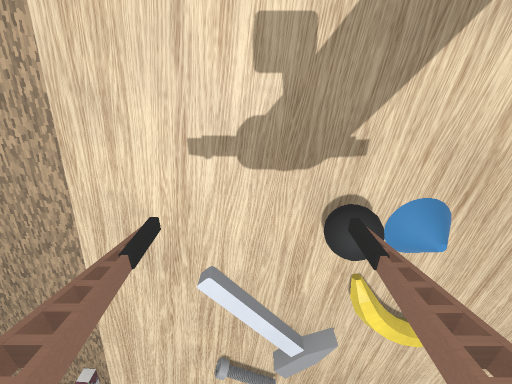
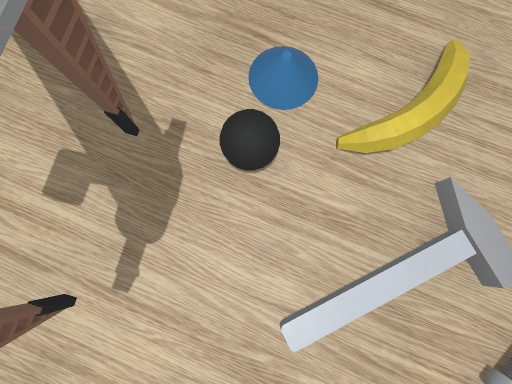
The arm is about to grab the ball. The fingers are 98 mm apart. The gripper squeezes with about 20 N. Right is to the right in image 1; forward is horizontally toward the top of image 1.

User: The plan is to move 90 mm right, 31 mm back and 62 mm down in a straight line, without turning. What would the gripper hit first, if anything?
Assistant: Nothing
